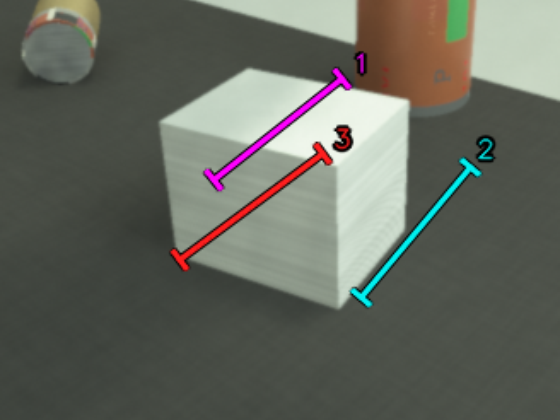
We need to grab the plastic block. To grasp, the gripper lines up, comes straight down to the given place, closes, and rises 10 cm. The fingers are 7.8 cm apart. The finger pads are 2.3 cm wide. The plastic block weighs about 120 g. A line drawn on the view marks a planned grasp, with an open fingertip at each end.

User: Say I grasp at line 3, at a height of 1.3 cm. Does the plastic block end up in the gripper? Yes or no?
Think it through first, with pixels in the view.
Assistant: Open fingertips: (179, 259) and (322, 153)
Way in: clear.
The fingers overlap it by 3.5 cm from their tips.
Width at the pads: 4.8 cm
Once gripped, the pads press on it head-on.
Weight: about 120 g
Center of mass: (290, 179), 1.2 cm horizontally from the middle of where it's gripped
The pads can hold that.
Answer: Yes
